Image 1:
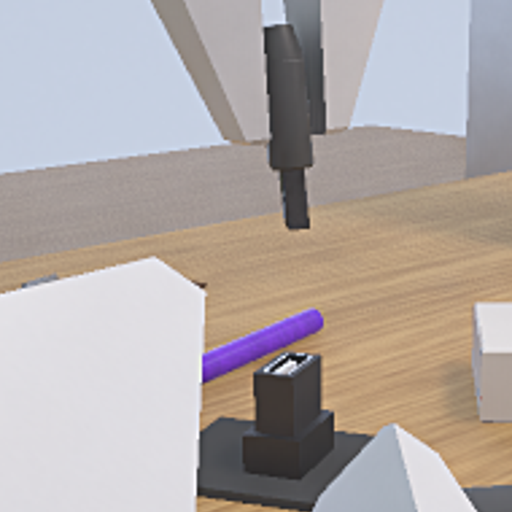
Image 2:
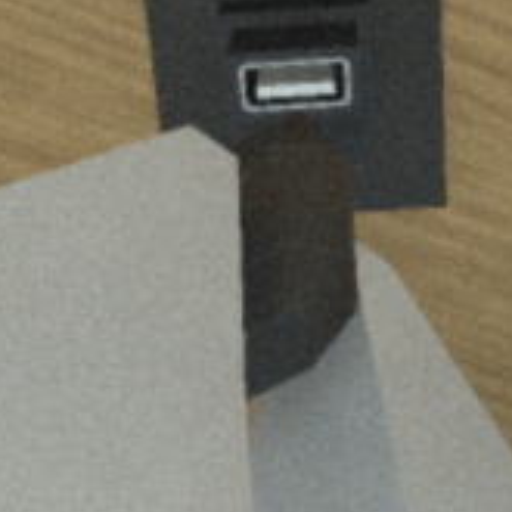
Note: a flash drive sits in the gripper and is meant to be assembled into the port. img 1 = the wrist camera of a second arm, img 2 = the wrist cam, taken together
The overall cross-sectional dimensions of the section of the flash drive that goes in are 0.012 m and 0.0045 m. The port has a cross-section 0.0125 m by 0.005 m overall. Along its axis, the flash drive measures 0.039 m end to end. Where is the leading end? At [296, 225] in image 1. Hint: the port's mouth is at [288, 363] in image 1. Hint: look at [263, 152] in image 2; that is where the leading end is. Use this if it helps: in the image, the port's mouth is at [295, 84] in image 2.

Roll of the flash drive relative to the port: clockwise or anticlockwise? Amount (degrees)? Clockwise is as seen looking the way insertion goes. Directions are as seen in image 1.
anticlockwise, 27°
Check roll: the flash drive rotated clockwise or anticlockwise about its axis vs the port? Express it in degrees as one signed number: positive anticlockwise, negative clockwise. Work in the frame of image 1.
+27
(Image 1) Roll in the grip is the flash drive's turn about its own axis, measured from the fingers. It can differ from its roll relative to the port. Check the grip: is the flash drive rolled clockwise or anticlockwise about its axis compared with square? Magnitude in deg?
clockwise, 21°
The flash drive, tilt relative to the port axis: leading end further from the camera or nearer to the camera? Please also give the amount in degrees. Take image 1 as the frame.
nearer, 2°
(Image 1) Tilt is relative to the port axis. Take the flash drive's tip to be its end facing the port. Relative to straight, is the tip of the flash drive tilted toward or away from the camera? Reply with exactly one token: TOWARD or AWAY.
TOWARD
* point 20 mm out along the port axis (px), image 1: [286, 269]
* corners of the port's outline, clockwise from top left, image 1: [265, 371], [288, 354], [310, 356], [287, 373]
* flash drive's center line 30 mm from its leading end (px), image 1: [281, 72]
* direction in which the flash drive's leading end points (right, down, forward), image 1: [0.10, 0.94, 0.32]
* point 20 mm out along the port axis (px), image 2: [292, 136]
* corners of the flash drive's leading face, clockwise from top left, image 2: [202, 162], [302, 107], [324, 142], [226, 196]
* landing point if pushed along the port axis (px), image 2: [272, 75]
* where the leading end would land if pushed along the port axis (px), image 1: [299, 360]
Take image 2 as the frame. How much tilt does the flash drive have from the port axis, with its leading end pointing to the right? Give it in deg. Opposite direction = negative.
-1
